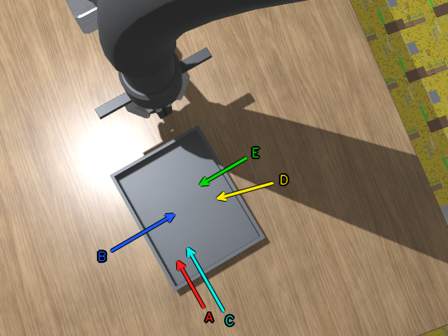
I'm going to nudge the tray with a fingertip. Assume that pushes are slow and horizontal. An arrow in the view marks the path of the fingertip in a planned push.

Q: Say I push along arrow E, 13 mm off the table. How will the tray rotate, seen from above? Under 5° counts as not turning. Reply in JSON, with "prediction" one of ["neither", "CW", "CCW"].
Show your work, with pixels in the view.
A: The push goes from [246, 158] to [200, 184].
In the view, it goes mostly left.
The center of mass is at [187, 206].
The push's line passes above the center of mass.
Pushing left, above the center of mass, turns it counterclockwise.
Answer: {"prediction": "CCW"}
